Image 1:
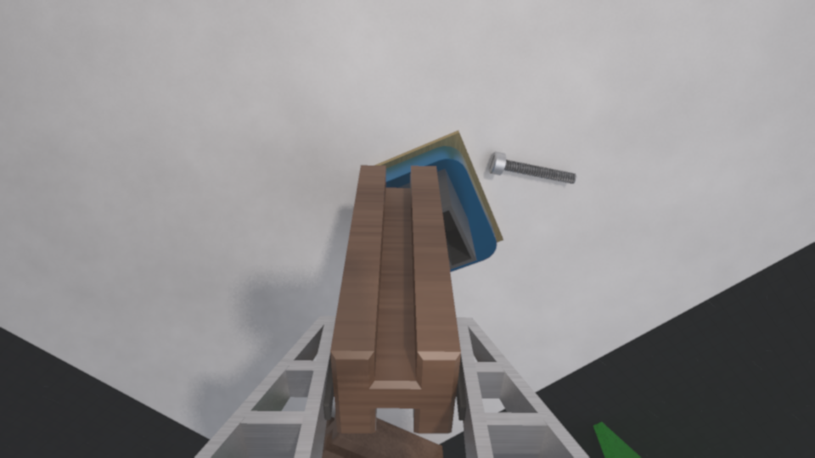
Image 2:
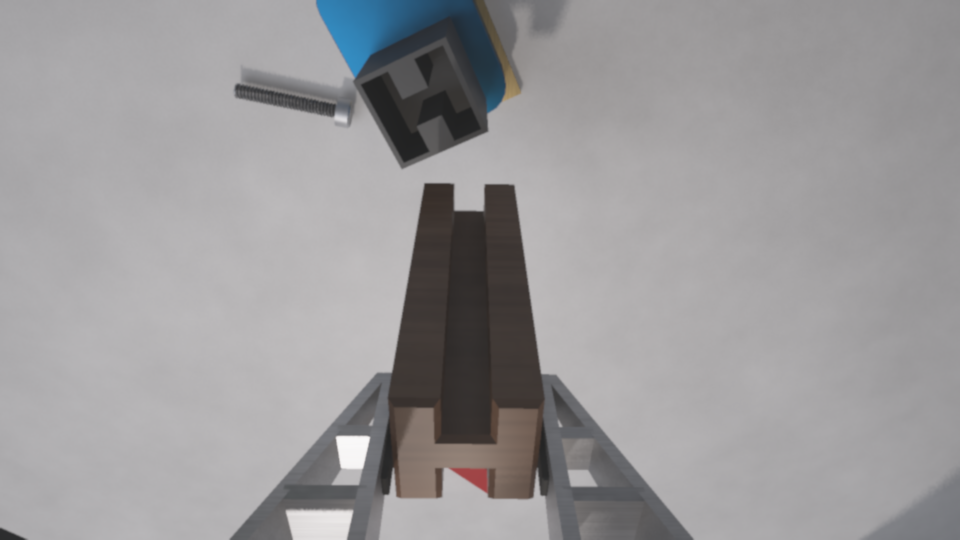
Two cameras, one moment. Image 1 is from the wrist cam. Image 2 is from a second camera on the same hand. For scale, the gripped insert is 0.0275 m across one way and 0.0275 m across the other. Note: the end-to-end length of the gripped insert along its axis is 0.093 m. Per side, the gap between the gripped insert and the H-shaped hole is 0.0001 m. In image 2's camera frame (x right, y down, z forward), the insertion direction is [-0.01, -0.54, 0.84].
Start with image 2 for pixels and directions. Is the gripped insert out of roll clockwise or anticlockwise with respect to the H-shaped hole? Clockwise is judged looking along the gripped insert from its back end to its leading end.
clockwise

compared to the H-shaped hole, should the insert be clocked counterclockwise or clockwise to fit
counterclockwise

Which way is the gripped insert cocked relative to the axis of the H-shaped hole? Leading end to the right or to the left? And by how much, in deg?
0.0°

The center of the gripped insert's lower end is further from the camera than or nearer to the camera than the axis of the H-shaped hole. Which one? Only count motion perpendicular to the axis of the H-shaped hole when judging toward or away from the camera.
further

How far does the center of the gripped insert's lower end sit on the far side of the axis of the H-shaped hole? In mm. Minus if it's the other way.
30.4
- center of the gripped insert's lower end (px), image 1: [398, 197]
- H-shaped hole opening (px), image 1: [431, 246]
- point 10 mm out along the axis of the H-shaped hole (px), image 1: [432, 259]
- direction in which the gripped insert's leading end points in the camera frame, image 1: [-0.01, -0.54, 0.84]
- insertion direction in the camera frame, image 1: [-0.01, -0.54, 0.84]
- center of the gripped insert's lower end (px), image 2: [468, 221]
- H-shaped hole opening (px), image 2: [422, 107]
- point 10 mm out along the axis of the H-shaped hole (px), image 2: [419, 117]
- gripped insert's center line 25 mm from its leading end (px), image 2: [468, 263]
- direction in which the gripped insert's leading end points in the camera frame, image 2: [-0.01, -0.54, 0.84]
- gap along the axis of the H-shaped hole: 14.1 mm
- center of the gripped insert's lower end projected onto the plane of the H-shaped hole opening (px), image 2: [469, 202]
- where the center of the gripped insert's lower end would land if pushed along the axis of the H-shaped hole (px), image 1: [398, 180]

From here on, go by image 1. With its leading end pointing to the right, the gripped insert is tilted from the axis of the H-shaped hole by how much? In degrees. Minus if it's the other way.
0.0

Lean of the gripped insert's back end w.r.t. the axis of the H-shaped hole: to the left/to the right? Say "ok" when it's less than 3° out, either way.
ok
